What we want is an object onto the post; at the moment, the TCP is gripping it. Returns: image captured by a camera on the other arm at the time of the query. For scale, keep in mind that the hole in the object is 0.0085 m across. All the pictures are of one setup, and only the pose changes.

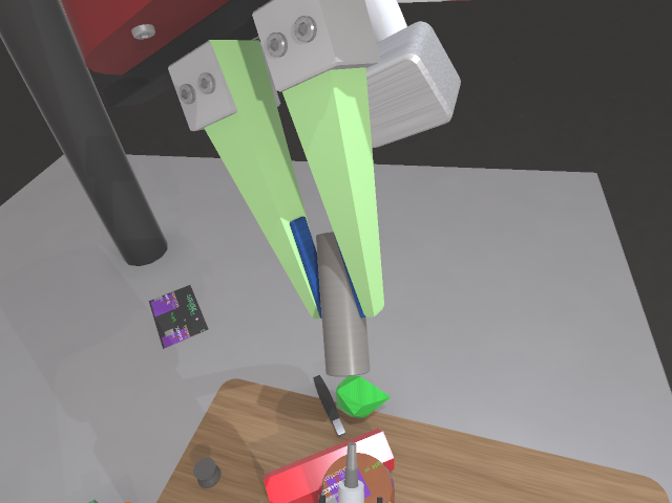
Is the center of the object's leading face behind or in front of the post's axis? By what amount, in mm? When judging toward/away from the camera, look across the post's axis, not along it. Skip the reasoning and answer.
Behind, 1 mm
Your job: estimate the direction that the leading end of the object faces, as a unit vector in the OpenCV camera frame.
[0.08, 0.99, -0.09]

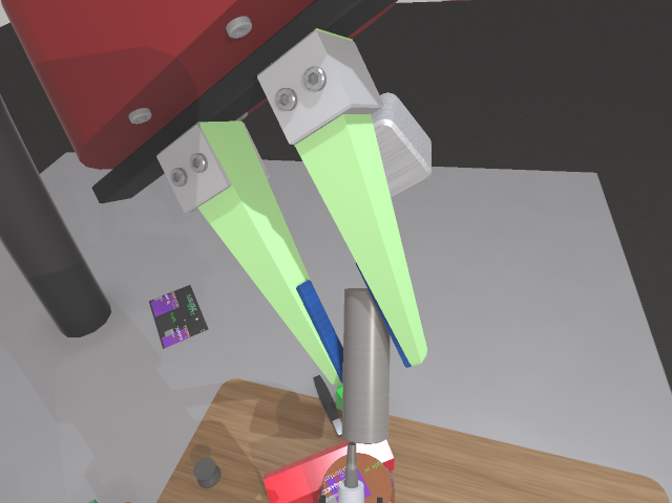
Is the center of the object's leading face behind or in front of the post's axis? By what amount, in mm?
In front, 4 mm
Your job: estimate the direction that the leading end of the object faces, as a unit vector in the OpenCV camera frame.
[-0.02, 1.00, -0.01]

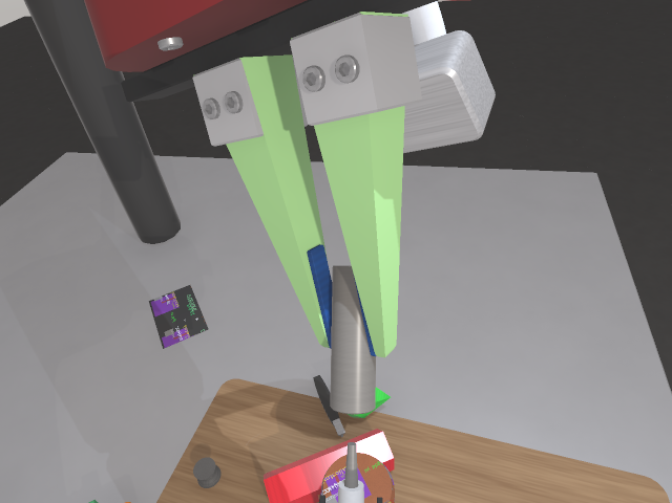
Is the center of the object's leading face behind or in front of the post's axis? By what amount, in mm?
0 mm
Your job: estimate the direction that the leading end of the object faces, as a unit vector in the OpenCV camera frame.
[-0.02, 1.00, -0.01]
